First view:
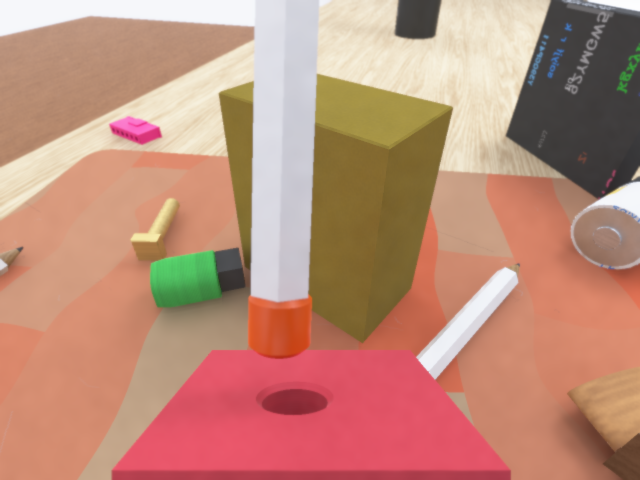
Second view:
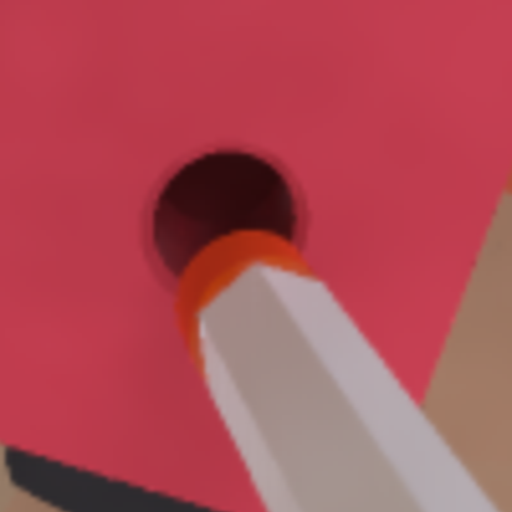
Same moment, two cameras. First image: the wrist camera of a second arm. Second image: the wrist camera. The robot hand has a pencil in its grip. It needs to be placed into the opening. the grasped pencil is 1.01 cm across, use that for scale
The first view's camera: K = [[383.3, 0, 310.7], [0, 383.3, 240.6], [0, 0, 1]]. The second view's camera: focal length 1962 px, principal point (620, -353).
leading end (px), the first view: (279, 347)
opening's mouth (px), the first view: (294, 396)
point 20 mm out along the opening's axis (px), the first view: (294, 278)
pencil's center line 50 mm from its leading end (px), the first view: (288, 16)
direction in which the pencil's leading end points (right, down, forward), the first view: [-0.04, 0.99, 0.16]
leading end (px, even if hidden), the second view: (242, 295)
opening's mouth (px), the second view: (225, 224)
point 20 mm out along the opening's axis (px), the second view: (231, 296)
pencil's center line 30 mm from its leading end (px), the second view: (329, 437)
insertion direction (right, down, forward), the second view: [-0.22, 0.04, 0.97]
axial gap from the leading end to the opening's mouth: 9.0 mm
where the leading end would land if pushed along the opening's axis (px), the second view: (238, 263)
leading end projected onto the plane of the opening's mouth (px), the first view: (279, 402)
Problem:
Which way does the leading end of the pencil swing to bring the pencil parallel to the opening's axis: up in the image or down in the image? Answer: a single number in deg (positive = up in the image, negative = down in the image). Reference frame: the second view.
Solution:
-1
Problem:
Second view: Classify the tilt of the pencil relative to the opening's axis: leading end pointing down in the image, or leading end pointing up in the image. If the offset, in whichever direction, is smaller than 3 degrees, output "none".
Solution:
none
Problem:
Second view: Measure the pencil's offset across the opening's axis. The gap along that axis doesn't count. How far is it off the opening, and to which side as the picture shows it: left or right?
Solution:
1.1 mm to the right
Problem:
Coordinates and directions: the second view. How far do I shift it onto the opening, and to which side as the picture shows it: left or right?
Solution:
1.1 mm to the left
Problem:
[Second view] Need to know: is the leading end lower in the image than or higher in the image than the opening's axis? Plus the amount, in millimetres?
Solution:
lower, 3.1 mm
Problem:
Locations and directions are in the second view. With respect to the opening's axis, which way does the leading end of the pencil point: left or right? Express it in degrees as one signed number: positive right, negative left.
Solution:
-8
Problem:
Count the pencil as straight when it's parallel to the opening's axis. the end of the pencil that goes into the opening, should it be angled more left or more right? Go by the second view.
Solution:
right
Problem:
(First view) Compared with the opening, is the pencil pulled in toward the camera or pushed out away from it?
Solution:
Pulled in
